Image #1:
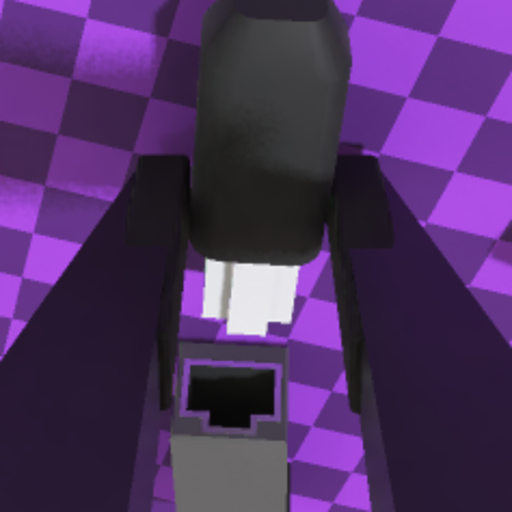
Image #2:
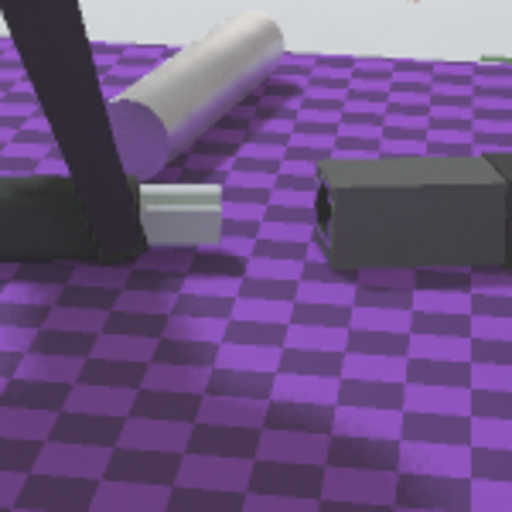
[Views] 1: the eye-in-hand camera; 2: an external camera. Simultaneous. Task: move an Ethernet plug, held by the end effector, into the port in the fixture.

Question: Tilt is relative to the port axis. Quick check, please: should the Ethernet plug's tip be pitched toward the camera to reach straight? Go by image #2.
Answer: No

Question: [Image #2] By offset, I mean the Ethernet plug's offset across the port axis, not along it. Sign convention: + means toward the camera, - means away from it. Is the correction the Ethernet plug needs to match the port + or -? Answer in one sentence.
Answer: The correction is +.
